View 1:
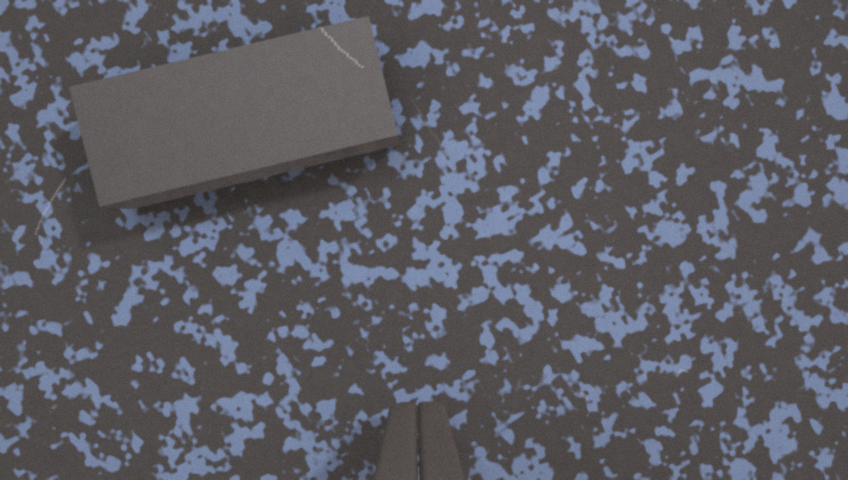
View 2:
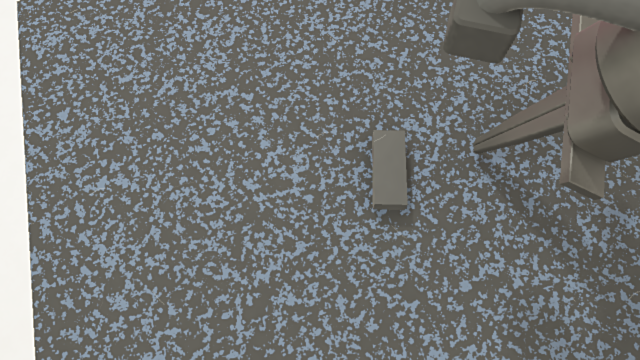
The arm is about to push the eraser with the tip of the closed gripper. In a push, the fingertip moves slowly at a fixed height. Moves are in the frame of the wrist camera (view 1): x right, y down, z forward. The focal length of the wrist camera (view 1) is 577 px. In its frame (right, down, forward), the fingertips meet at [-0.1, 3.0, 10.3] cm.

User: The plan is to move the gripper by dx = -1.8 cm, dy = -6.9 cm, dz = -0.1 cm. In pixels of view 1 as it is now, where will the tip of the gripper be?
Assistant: [317, 21]

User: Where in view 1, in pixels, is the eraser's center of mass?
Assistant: [244, 117]

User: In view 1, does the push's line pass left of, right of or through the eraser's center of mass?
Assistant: Right of it

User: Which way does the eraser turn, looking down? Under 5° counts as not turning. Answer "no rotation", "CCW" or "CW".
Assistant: CCW
